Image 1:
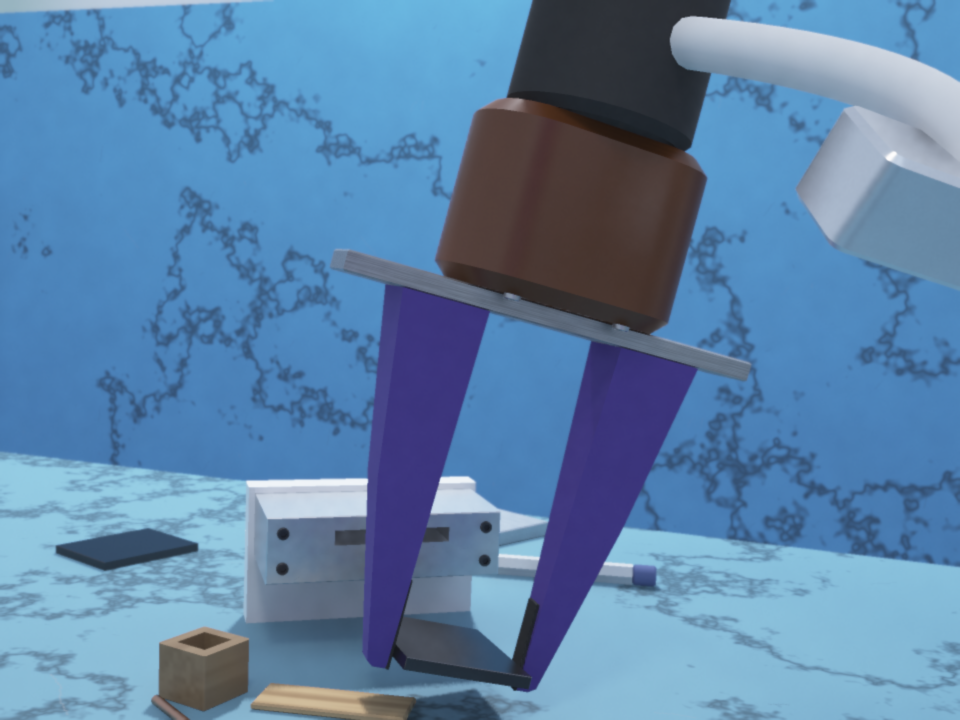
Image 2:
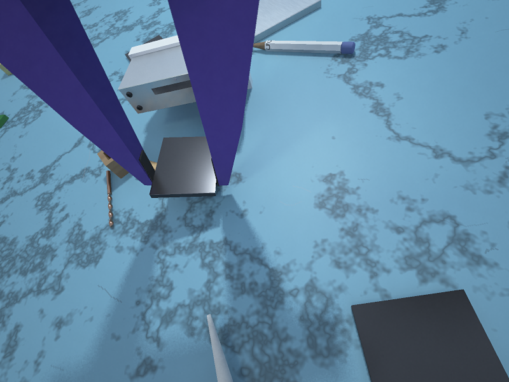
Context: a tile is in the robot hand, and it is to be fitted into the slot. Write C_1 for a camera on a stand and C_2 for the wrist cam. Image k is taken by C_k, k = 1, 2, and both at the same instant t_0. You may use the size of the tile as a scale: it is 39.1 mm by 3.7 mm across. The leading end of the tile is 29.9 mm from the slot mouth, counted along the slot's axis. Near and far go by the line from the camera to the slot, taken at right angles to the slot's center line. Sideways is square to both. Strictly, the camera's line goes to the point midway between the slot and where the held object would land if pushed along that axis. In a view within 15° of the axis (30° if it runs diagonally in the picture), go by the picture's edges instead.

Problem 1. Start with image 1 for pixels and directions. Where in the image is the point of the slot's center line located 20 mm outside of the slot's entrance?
x=405, y=550
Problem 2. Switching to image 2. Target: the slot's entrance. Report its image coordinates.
x=179, y=86
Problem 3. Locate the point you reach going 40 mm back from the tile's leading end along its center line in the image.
x=184, y=183
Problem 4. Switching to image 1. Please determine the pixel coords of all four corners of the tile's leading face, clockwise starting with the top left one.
x=366, y=609, x=477, y=629, x=474, y=640, x=363, y=621
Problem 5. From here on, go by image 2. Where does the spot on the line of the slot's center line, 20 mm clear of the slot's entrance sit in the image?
x=174, y=105
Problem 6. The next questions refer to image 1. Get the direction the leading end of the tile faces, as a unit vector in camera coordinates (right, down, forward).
[-0.33, -0.06, 0.94]
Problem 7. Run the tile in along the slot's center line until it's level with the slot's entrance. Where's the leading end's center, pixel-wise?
x=400, y=597
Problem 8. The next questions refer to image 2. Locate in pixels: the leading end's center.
x=192, y=138
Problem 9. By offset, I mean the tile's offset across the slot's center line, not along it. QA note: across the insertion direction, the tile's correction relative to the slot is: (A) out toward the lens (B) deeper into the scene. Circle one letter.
A
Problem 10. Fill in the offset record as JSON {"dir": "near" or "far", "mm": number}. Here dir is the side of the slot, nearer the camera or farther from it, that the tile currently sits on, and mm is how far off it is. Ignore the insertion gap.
{"dir": "far", "mm": 15.9}
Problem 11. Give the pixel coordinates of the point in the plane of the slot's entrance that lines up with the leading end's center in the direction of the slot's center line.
x=197, y=109
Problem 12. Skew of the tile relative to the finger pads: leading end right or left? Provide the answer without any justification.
Left
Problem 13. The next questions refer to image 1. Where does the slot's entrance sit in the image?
x=392, y=536
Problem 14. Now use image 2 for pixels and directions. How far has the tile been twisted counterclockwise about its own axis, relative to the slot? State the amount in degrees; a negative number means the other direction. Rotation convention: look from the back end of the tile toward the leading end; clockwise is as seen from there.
-13.4
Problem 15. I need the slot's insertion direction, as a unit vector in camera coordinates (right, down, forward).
[0.00, -0.85, 0.53]
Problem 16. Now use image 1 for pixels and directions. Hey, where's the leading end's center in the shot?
x=421, y=625
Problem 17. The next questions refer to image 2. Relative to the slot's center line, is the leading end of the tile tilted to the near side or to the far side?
Far side
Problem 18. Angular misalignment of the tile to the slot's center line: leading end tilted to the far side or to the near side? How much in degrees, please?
Far side, 3.1°
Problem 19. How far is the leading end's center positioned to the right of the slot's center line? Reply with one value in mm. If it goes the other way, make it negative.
16.0
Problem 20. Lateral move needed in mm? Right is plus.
-16.0 mm
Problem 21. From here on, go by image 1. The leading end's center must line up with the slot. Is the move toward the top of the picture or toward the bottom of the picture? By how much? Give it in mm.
Up, 22.4 mm
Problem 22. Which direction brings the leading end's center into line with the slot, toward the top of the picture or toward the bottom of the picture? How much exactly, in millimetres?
Up, 22.4 mm
